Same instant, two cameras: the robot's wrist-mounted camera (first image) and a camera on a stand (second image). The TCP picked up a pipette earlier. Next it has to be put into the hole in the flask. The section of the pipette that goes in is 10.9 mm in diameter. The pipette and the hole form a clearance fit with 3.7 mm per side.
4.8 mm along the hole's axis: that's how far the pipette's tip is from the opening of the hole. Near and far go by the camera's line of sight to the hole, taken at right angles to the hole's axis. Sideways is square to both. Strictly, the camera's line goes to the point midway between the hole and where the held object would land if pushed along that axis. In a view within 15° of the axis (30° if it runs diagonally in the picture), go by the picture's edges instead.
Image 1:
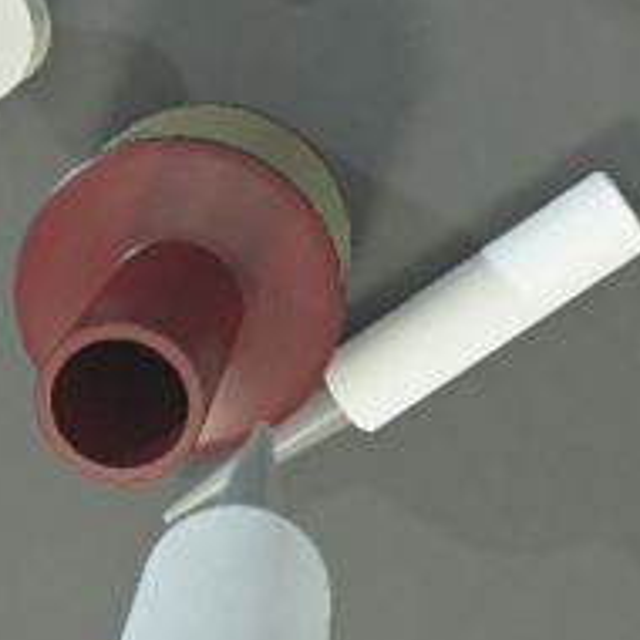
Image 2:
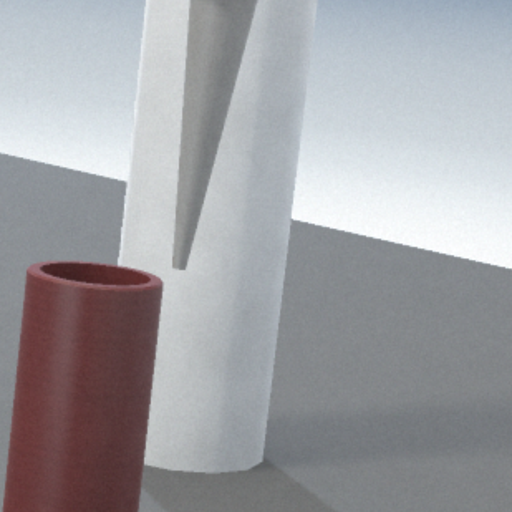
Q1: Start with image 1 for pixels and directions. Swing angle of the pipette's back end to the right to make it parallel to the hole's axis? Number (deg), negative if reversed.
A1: -1
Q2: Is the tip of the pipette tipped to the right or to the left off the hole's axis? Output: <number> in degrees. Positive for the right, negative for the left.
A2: -1
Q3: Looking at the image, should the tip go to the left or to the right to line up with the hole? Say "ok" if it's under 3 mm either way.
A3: Left
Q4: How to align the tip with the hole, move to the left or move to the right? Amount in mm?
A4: Left, 18 mm
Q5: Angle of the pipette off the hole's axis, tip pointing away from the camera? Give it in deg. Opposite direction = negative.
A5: 3
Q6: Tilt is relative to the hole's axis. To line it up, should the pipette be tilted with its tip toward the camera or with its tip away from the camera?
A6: Tilt it 3° with its tip toward the camera.
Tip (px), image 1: [263, 429]
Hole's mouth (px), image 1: [119, 404]
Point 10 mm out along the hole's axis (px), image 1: [103, 432]
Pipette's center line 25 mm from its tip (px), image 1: [250, 505]
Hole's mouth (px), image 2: [95, 273]
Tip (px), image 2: [178, 268]
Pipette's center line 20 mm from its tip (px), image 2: [199, 143]
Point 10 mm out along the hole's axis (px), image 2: [101, 213]
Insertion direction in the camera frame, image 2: [-0.10, 0.98, 0.15]
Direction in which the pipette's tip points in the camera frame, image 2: [-0.16, 0.98, 0.15]
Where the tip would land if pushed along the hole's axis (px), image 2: [175, 298]
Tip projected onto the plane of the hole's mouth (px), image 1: [266, 415]
